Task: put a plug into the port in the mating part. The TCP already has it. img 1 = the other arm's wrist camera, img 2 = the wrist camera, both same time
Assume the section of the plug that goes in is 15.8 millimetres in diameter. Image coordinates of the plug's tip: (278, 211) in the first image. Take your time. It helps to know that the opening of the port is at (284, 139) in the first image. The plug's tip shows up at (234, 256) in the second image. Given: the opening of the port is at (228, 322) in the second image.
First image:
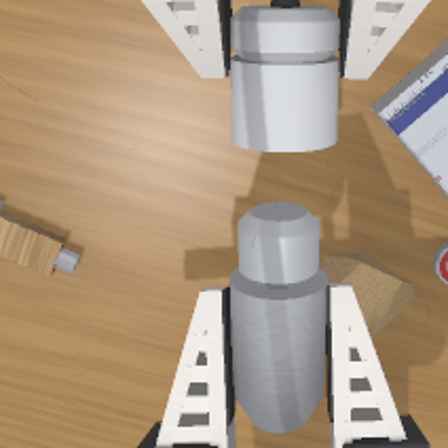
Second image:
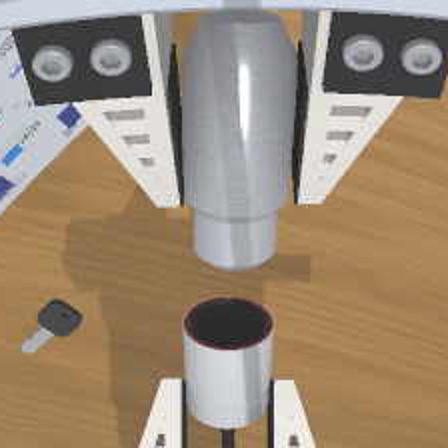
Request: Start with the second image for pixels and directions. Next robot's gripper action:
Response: Shift the plug 0.9 mm left and 2.2 mm toward the camera. Then guide it straight in.

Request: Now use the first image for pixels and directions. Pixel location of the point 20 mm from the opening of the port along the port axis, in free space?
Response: (283, 240)

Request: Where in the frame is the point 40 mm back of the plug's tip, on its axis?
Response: (278, 387)

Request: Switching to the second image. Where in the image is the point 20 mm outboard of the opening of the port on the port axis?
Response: (229, 238)

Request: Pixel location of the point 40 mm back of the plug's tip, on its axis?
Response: (240, 59)

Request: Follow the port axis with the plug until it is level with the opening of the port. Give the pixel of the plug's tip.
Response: (233, 316)

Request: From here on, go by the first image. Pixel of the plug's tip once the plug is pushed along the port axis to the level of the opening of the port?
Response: (278, 136)

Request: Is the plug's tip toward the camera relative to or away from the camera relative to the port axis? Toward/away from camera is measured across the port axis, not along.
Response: Away
